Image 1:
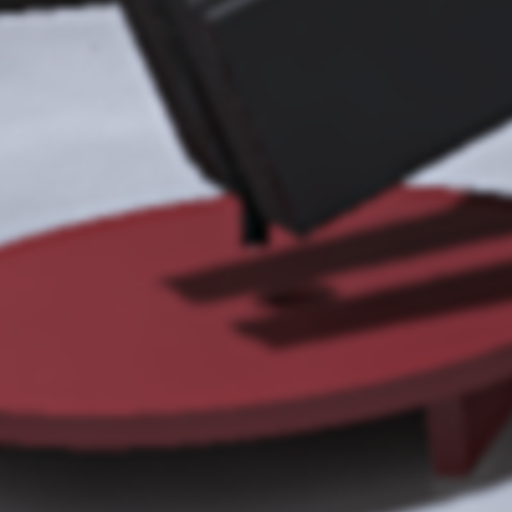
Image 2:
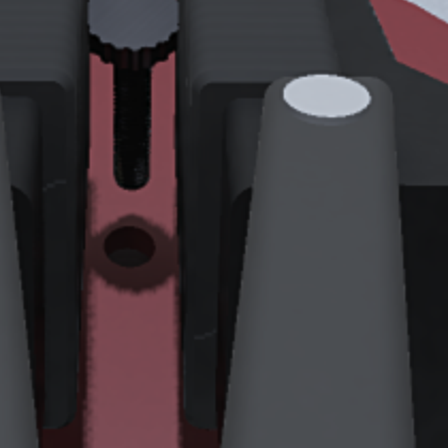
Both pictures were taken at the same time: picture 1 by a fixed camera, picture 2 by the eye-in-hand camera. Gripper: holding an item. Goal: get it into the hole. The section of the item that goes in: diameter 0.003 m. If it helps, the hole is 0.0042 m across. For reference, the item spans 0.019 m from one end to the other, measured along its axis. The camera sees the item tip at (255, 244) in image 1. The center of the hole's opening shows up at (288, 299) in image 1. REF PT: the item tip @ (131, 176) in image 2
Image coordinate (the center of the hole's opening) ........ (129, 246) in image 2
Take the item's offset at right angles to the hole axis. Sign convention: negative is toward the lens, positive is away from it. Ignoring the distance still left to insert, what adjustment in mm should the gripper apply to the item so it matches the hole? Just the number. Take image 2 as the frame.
-2
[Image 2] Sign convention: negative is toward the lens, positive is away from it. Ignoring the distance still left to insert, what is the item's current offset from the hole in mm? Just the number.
2
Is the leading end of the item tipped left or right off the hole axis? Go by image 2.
Right
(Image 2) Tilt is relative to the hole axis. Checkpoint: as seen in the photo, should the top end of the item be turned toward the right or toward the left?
right
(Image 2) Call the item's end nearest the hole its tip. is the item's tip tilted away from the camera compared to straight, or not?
yes
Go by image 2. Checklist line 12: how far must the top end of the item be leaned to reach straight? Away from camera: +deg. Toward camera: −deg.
4°
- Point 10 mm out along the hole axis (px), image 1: (275, 190)
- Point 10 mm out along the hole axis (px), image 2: (135, 162)
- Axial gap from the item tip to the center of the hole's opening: 6 mm
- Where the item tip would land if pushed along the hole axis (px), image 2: (128, 223)
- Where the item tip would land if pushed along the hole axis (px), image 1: (263, 305)
